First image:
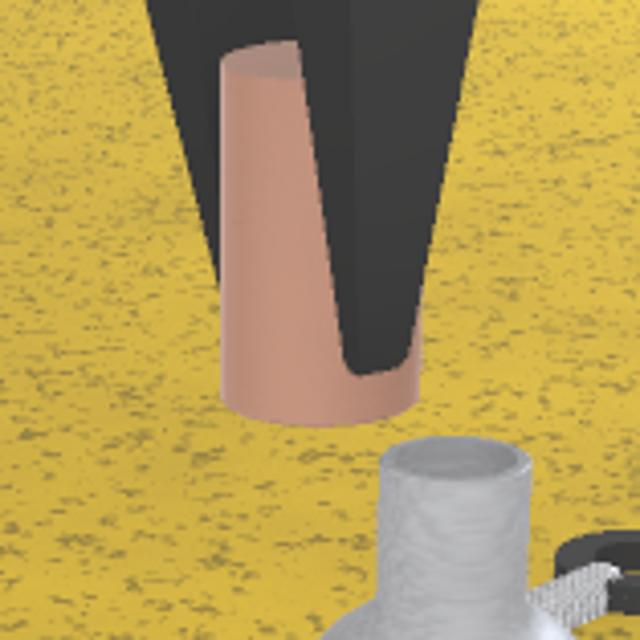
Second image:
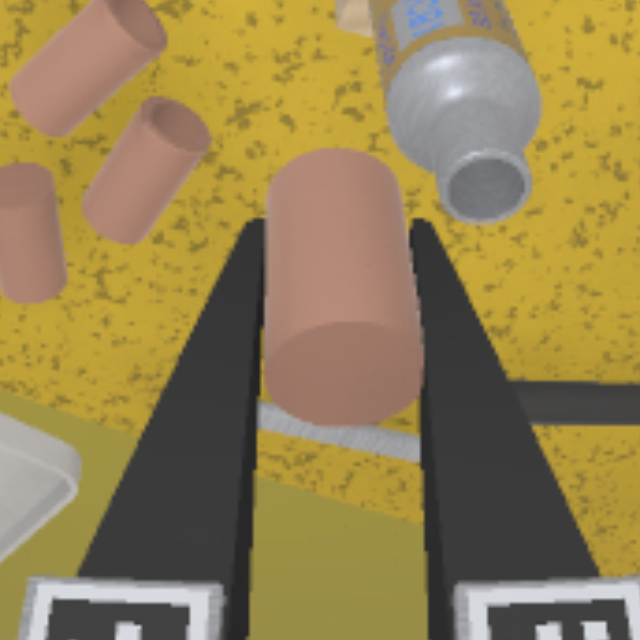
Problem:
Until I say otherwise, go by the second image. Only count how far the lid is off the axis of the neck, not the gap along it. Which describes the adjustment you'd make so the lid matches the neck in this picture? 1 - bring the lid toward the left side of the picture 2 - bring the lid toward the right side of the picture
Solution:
2

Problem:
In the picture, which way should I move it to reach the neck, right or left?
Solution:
right
